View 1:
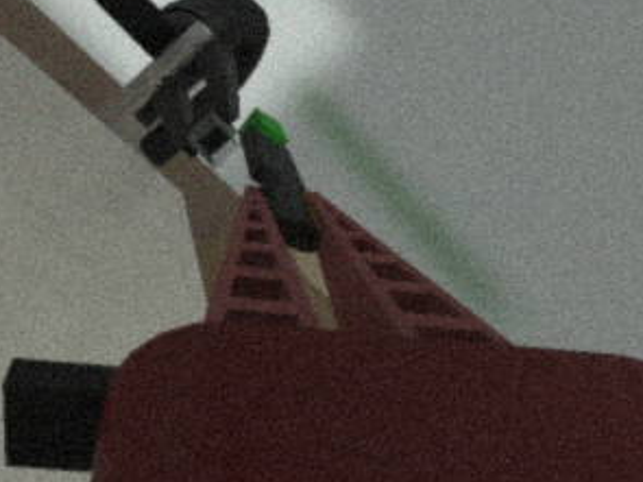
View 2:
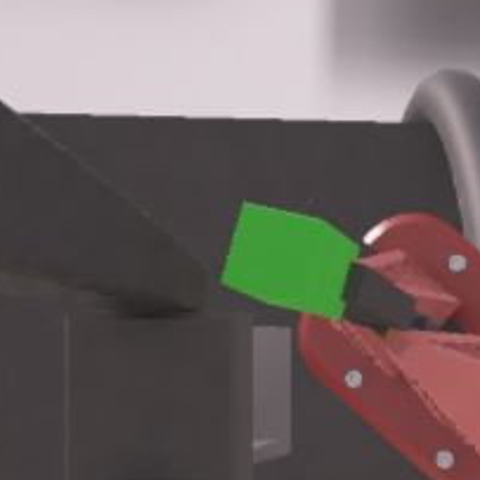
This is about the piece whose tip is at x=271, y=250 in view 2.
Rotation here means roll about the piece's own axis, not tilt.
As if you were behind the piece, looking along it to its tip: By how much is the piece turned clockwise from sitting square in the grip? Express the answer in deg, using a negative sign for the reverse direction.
28
